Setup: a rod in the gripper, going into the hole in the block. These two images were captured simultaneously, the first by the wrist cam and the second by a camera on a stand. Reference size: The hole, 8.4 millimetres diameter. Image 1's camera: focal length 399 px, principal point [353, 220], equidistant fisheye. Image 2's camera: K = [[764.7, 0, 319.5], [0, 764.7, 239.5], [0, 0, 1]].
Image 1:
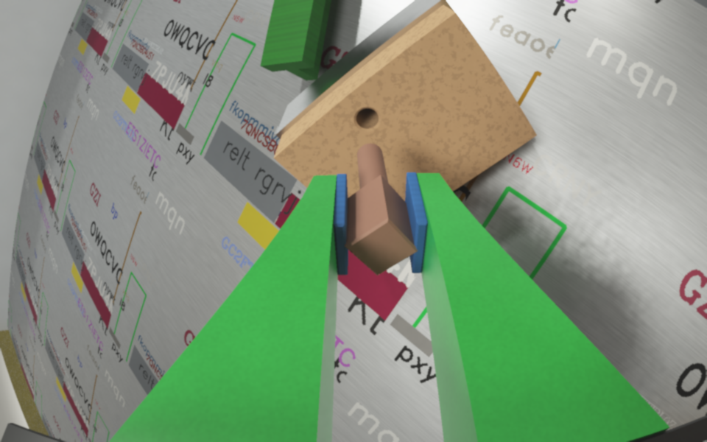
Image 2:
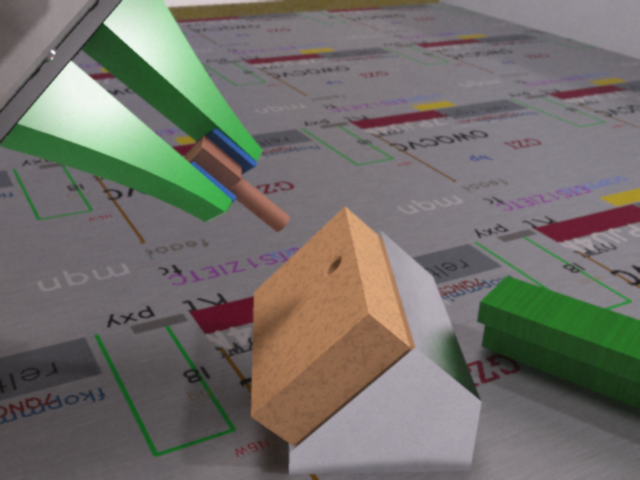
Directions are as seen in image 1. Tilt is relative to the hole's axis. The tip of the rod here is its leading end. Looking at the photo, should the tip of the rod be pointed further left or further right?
It should be pointed further right.
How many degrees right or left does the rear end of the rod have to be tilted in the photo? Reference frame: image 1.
1.9° left.
